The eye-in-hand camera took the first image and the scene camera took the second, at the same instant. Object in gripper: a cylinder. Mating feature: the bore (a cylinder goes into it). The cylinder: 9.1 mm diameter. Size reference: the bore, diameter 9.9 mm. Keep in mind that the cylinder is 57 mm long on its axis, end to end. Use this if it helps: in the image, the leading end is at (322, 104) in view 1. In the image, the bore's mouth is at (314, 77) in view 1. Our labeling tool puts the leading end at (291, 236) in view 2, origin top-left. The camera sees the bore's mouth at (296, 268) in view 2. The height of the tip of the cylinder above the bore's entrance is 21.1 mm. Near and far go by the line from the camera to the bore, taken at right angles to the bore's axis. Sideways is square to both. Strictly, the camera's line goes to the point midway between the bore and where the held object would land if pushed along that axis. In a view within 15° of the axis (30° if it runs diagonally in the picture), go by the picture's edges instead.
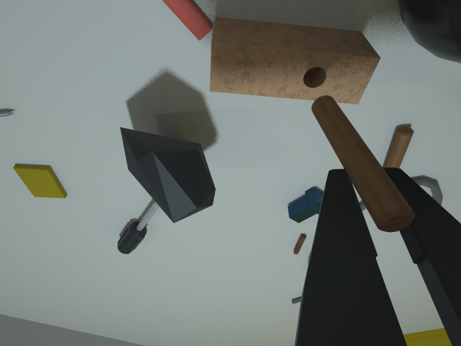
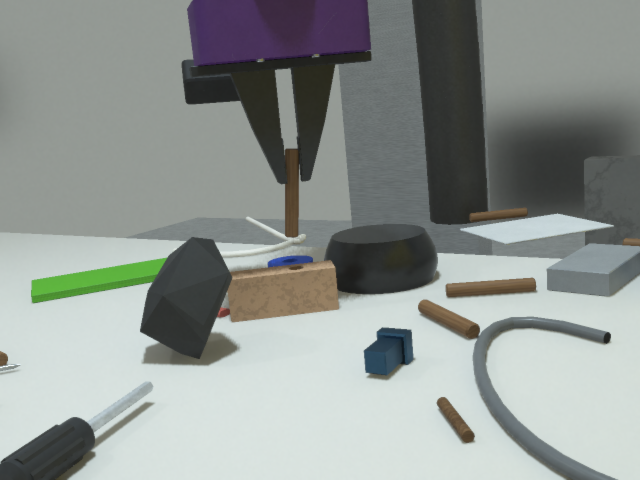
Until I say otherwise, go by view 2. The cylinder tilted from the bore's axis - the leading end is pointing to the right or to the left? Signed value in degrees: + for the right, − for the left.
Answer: -6
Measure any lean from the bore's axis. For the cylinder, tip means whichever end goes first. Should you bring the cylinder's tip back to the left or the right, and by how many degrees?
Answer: The right, 6°
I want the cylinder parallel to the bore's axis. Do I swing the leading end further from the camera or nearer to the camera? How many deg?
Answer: 4° further
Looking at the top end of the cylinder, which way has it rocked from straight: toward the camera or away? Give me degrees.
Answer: Away from the camera, 4°
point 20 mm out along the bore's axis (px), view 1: (323, 103)
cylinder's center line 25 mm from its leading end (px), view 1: (347, 143)
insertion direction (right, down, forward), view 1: [0.02, -0.73, 0.68]
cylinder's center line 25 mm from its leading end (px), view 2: (291, 198)
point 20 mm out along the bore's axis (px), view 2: (293, 238)
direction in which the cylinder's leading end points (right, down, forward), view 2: [0.00, 0.99, 0.13]
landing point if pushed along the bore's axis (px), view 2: (294, 268)
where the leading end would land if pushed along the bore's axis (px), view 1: (312, 77)
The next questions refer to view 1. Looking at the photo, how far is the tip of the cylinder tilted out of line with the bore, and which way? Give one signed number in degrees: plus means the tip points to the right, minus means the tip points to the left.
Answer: -7°
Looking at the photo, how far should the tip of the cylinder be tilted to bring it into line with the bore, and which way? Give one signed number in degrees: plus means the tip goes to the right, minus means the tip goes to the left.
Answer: 7°
